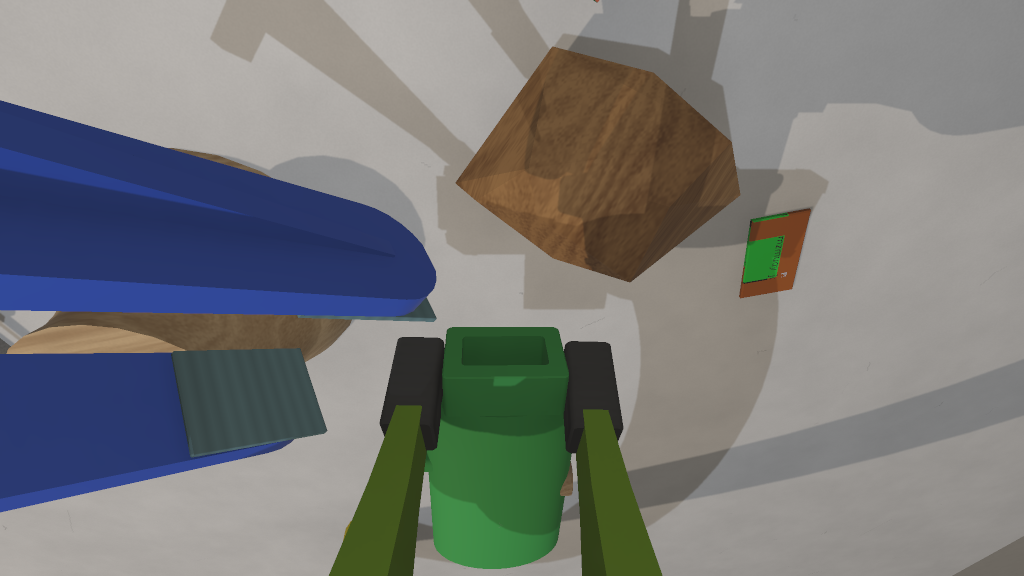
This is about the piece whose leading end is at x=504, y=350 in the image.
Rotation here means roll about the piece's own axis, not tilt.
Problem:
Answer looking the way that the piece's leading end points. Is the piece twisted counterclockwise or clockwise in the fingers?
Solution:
Clockwise
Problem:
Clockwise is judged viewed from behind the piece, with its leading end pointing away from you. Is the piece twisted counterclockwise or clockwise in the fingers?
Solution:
Clockwise
